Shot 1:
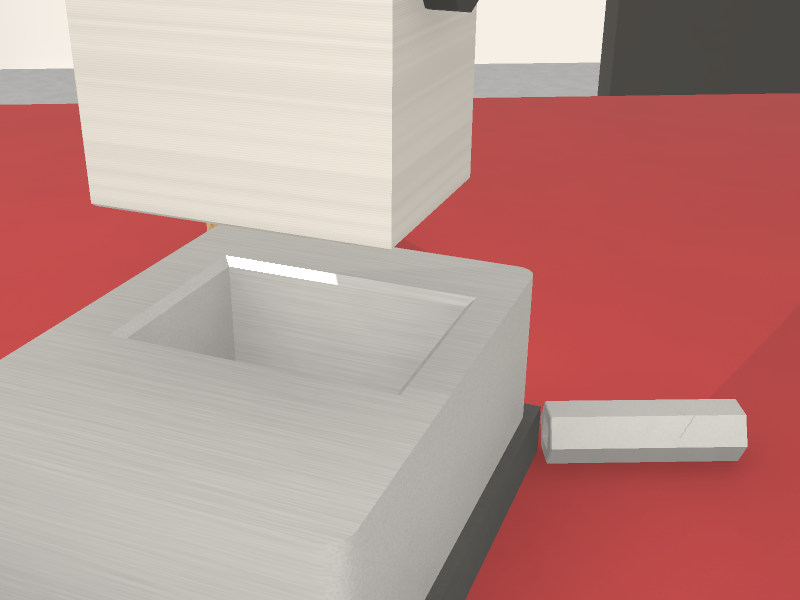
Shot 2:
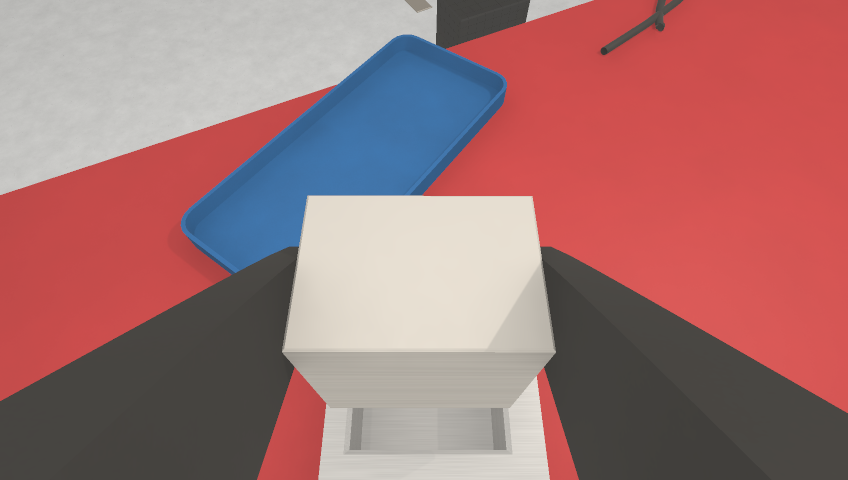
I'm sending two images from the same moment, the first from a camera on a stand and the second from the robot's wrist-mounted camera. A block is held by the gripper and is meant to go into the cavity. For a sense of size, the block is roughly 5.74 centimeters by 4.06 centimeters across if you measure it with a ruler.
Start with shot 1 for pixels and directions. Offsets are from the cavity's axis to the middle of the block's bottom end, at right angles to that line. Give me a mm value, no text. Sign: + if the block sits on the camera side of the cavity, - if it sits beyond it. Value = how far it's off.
9

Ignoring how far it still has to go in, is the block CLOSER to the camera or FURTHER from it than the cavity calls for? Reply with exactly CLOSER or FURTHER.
CLOSER

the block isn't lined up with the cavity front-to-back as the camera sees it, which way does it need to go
back, away from the camera

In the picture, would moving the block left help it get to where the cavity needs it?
No
